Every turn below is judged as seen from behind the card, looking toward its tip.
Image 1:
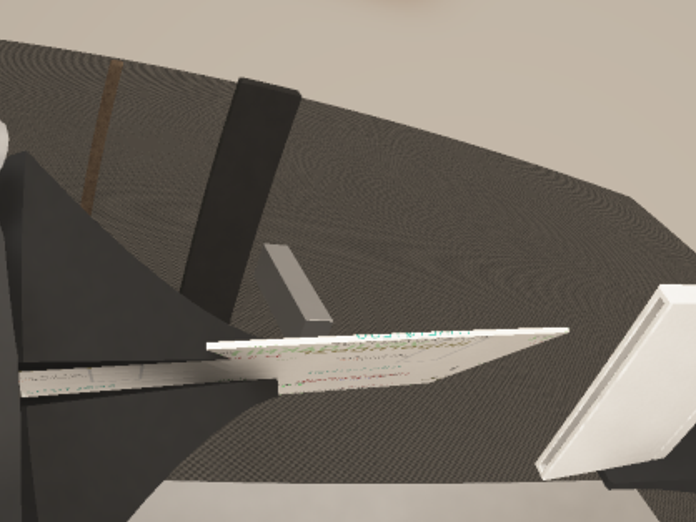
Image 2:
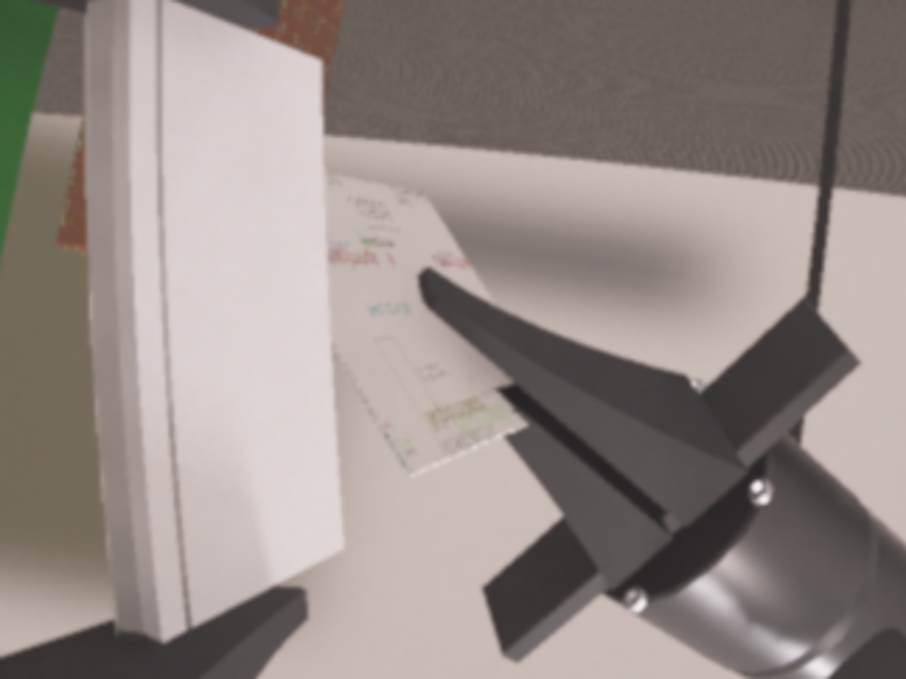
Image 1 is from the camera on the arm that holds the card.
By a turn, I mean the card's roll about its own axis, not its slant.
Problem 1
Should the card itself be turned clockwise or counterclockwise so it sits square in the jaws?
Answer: clockwise
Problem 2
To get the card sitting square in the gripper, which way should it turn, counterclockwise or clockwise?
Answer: clockwise
